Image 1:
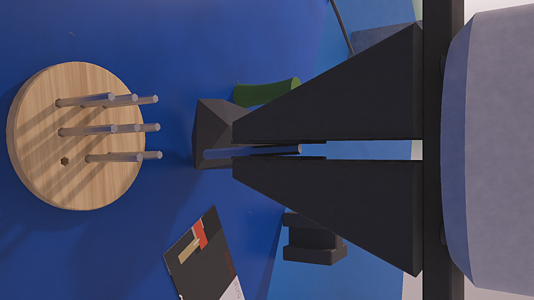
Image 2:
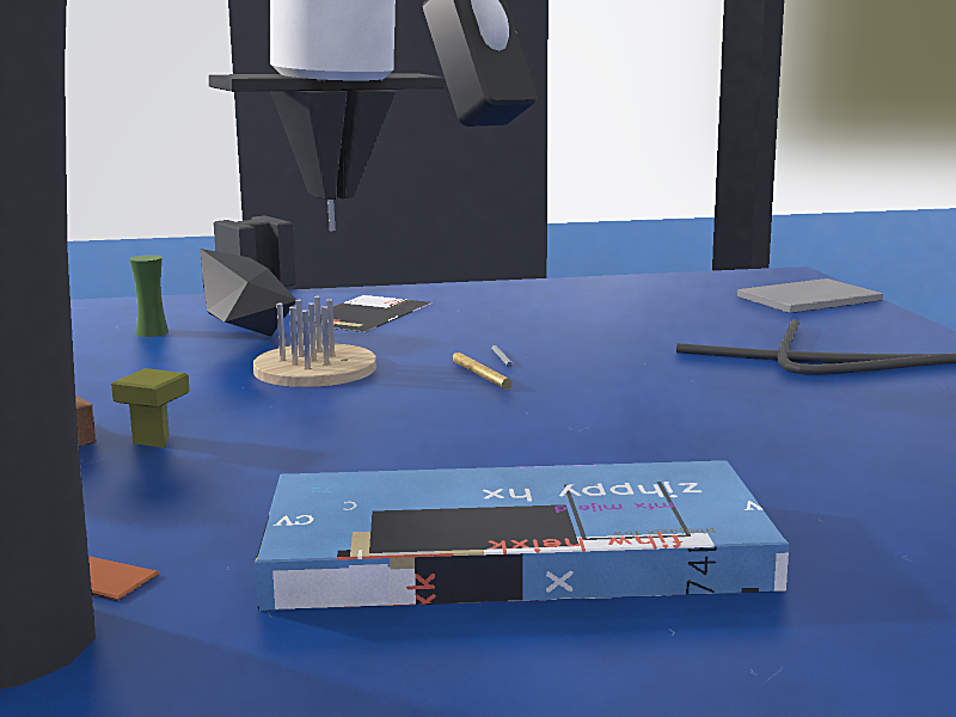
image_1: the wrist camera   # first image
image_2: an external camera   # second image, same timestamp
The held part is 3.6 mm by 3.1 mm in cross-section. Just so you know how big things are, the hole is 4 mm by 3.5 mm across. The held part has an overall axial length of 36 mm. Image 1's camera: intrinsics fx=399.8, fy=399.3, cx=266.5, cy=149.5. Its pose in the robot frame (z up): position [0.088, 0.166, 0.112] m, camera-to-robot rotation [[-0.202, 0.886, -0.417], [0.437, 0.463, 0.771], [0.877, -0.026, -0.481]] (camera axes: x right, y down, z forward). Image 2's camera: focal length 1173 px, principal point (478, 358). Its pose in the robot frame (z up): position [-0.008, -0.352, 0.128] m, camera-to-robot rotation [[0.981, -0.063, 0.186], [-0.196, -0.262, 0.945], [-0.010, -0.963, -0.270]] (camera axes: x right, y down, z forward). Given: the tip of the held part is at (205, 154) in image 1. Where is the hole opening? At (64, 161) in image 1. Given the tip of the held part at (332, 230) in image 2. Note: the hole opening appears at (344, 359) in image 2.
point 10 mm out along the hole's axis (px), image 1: (80, 161)
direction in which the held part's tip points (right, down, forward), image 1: [-0.87, 0.06, 0.48]
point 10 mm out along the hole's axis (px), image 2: (344, 342)
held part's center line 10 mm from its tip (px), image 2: (331, 211)
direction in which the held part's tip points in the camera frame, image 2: [0.03, 0.96, 0.29]
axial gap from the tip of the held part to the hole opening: 70 mm
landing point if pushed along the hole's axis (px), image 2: (338, 358)
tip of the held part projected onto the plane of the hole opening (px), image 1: (74, 157)
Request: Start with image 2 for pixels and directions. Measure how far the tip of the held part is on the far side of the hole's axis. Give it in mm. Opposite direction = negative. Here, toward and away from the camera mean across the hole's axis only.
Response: 3
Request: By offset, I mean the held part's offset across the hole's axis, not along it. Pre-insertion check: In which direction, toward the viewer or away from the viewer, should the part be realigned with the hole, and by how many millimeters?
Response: Toward the viewer, 3 mm
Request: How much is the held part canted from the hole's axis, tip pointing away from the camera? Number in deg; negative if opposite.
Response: 1.2
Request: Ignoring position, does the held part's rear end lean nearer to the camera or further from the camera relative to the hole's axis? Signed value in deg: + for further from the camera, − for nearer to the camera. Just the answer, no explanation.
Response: -1.2
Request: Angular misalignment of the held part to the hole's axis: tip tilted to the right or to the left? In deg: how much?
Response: 1.3 deg right
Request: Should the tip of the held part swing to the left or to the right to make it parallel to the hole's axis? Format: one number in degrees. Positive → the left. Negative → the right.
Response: 1.3
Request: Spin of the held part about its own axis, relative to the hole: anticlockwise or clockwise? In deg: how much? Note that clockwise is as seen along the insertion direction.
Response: Unclear from this view: probably between 12.0 deg clockwise and 18.0 deg anticlockwise. I'd look again from closer, or from another side.
